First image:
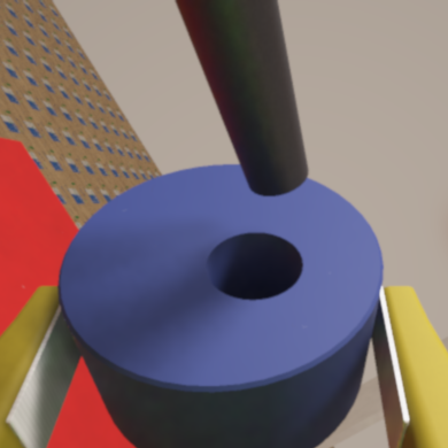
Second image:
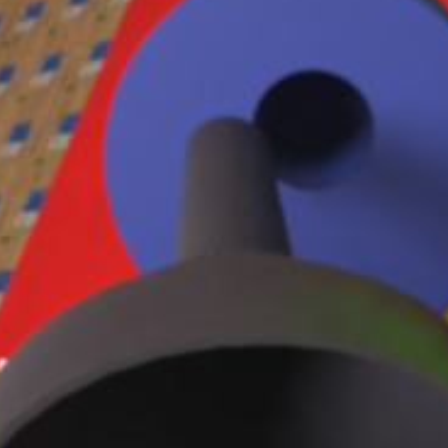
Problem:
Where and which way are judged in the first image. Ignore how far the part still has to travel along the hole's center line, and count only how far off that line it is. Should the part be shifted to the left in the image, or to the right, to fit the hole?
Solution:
It should be shifted to the left.
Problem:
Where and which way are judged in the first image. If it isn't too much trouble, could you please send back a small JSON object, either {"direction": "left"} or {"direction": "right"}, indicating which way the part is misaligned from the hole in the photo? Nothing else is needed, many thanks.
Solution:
{"direction": "right"}
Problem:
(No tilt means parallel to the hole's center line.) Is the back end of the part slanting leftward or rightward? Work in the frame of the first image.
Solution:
It slants leftward.
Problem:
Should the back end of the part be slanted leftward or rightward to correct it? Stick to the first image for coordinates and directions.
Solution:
It should be slanted rightward.
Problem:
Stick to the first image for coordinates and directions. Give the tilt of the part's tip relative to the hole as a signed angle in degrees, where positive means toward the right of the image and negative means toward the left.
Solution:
+13°
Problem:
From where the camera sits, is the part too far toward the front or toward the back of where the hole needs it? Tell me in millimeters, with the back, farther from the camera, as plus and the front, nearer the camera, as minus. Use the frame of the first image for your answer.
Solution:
+10 mm
